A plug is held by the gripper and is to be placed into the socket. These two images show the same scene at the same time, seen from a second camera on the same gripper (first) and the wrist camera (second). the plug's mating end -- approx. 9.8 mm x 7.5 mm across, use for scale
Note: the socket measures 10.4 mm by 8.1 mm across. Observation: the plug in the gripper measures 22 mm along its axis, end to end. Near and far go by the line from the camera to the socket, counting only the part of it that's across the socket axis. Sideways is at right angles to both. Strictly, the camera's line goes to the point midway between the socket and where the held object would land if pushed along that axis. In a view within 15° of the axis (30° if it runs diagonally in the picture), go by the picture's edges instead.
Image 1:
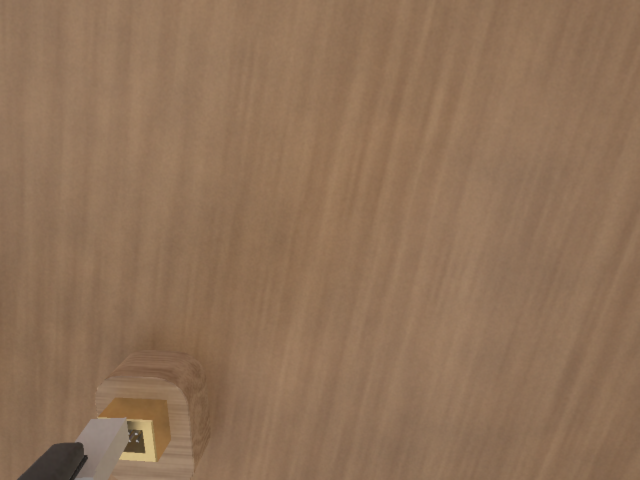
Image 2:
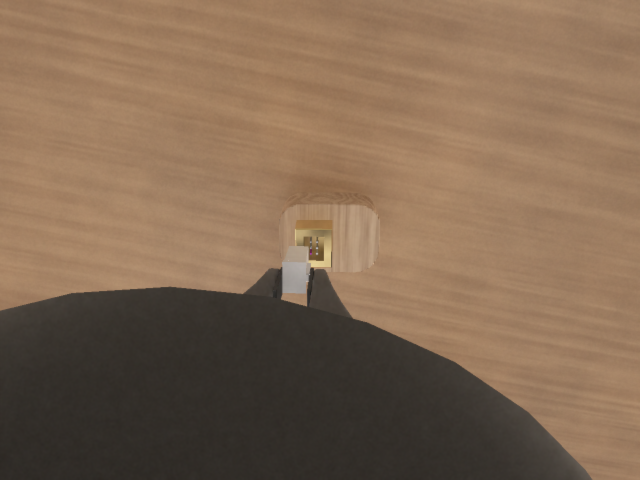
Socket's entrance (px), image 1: x=127, y=440
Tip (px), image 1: x=110, y=428
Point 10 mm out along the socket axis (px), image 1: x=107, y=466
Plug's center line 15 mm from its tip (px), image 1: x=85, y=469
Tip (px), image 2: x=299, y=257
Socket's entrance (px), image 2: x=313, y=248
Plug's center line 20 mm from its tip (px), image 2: x=294, y=275
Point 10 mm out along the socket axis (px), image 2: x=313, y=260
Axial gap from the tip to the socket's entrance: 2 mm
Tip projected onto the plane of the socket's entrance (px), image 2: x=299, y=255
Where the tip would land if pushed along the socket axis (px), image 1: x=115, y=423
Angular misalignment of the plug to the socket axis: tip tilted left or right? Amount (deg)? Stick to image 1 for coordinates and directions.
Left, 6°
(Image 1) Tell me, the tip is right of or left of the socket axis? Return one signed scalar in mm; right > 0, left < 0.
-6
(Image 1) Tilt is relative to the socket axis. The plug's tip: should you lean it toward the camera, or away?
toward
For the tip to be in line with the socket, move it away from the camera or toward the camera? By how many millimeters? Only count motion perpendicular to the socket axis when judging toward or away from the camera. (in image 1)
Away, 3 mm
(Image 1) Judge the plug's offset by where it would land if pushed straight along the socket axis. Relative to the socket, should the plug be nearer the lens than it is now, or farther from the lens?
Farther
